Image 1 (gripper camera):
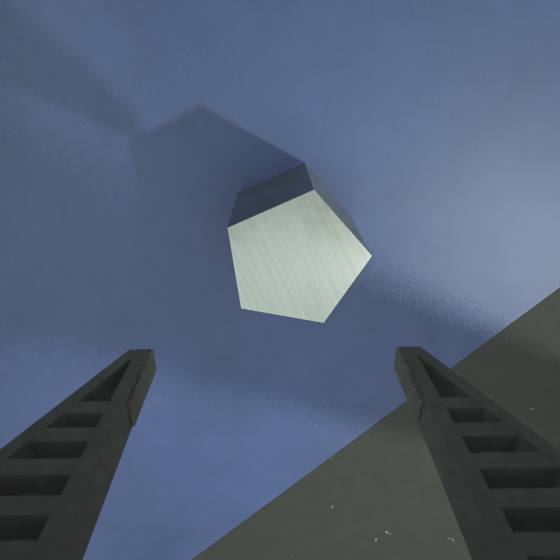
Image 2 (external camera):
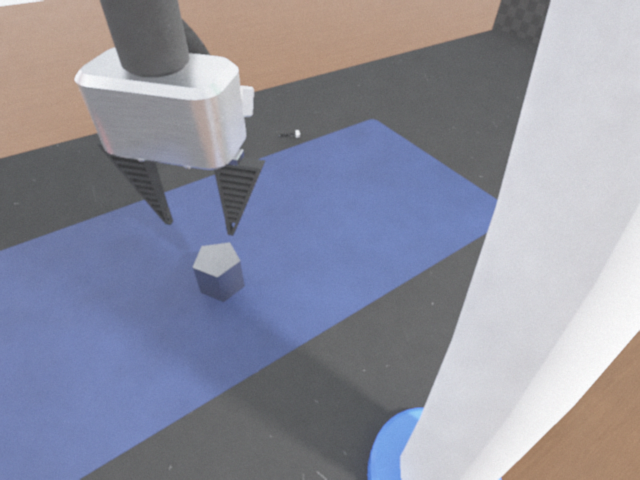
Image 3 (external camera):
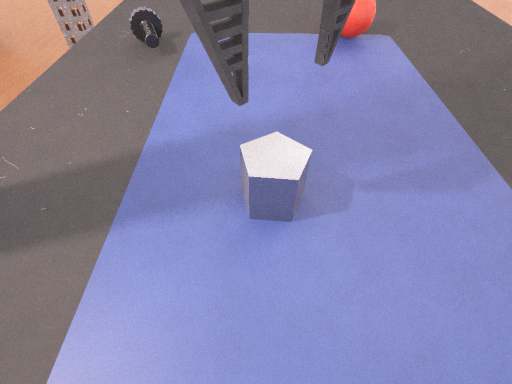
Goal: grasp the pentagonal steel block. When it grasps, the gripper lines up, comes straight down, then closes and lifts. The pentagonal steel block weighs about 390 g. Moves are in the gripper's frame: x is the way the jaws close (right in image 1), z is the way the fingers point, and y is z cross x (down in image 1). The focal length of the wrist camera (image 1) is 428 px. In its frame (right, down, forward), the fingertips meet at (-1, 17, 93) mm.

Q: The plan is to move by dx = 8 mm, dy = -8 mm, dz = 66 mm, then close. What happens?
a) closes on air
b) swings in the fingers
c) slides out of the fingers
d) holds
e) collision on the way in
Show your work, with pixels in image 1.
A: Open fingertips: (223, 223) and (372, 222)
Their height above the table: 15 mm
Way in: clear.
The fingers overlap it by 24 mm from their tips.
Width at the pads: 42 mm
Once gripped, the pads press on it head-on.
Weight: about 390 g
Center of mass: (292, 240), 5 mm horizontally from the middle of where it's gripped
The pads can hold that.
Answer: d

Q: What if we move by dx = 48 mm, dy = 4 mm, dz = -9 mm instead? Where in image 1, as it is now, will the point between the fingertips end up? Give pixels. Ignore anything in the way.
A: (513, 398)

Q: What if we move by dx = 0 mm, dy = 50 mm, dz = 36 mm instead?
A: (275, 413)

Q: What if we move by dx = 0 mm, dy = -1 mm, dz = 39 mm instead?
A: (274, 275)

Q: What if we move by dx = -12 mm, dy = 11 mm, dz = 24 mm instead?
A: (231, 337)

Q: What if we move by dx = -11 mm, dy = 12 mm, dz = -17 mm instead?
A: (220, 464)

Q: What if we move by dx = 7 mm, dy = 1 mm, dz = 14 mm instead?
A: (303, 324)

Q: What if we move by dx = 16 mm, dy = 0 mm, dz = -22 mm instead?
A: (371, 437)
